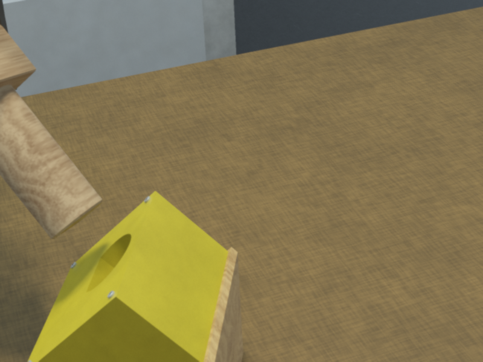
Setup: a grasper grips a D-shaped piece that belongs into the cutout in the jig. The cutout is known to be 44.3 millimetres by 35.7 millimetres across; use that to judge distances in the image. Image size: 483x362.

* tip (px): (77, 221)
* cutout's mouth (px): (107, 262)
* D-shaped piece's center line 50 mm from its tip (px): (26, 157)
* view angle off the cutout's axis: 76.4°
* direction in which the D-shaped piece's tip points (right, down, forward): [0.62, 0.78, 0.03]
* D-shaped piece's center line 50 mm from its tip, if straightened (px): (12, 169)
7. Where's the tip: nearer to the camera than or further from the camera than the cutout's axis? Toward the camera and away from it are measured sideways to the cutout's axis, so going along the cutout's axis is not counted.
further
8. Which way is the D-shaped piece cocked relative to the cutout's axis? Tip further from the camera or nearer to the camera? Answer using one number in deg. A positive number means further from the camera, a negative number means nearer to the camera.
-12.9
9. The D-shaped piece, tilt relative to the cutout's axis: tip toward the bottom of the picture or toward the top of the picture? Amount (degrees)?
down, 12.9°
